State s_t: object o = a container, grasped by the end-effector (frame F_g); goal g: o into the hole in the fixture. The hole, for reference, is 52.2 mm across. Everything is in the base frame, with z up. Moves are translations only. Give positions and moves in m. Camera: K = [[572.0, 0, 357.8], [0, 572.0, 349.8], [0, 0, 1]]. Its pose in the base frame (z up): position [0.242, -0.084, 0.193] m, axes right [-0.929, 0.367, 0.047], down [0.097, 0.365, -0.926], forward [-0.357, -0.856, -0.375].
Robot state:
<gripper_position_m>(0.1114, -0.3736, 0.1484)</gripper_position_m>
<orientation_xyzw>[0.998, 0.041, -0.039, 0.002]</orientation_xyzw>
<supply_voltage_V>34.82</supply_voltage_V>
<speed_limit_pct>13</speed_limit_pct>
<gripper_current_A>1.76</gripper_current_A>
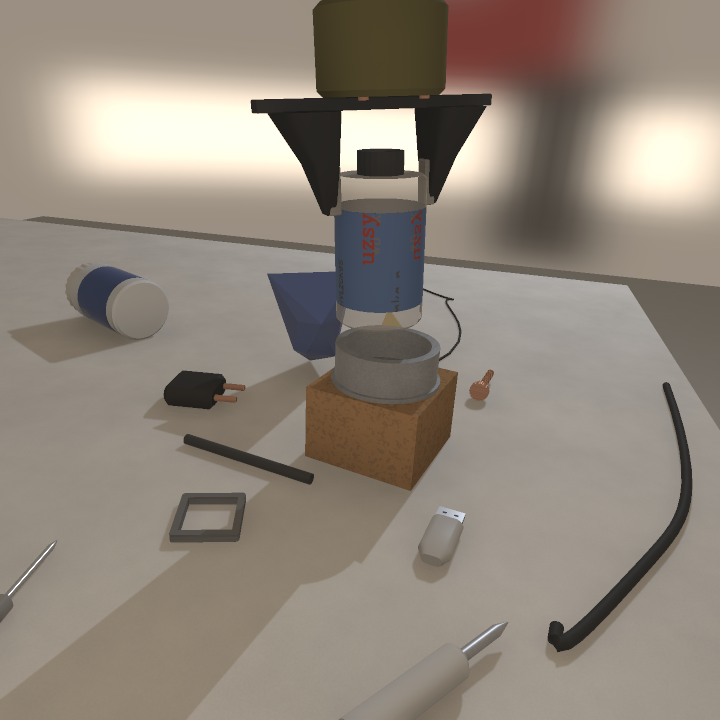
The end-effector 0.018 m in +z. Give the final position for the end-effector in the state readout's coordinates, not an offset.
(0.1114, -0.3736, 0.1664)
